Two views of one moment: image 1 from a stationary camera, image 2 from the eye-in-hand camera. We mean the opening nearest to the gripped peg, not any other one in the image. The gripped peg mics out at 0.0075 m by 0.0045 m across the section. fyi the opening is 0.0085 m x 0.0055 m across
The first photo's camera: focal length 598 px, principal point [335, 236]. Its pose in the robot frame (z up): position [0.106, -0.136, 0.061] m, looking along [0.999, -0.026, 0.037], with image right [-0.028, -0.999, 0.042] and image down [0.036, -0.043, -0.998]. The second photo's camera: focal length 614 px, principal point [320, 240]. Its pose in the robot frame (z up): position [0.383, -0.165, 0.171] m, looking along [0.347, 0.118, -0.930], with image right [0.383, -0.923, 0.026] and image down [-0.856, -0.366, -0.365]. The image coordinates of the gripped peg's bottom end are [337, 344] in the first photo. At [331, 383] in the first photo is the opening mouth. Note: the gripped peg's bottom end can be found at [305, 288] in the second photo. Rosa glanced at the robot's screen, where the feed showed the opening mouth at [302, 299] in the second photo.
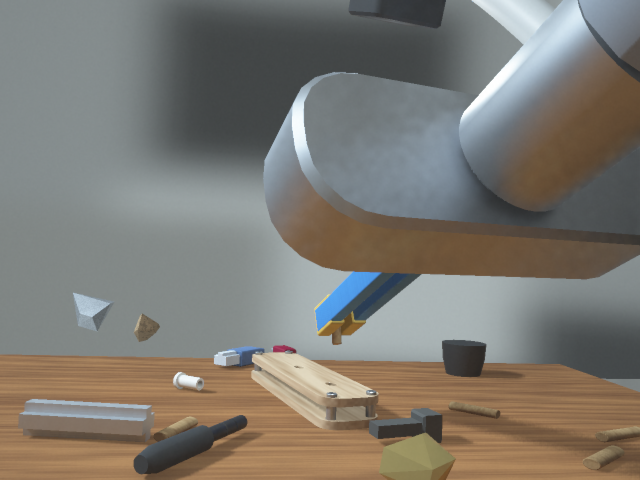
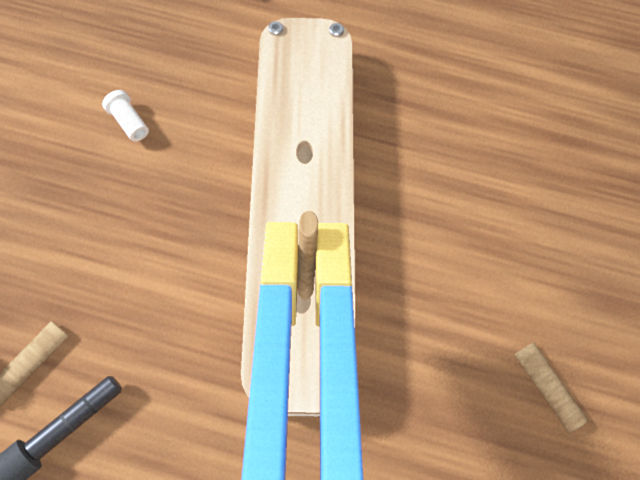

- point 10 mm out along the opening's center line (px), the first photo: [332, 365]
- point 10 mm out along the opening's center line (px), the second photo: [302, 289]
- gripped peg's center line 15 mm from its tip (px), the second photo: [307, 254]
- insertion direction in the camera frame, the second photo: [-0.03, 0.37, 0.93]
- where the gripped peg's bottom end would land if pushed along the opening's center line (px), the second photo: [305, 309]
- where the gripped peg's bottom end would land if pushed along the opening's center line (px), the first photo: [335, 385]
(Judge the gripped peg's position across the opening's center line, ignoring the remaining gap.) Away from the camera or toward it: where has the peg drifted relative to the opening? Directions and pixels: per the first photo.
Toward it
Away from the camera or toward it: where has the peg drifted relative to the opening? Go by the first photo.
Toward it
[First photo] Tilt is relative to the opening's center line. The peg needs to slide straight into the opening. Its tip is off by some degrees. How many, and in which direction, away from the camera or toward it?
15 degrees, toward the camera.
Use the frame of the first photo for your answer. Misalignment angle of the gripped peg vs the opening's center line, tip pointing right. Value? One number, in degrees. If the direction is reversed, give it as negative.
5
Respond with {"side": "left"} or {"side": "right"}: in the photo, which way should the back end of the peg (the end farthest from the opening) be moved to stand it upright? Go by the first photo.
{"side": "right"}
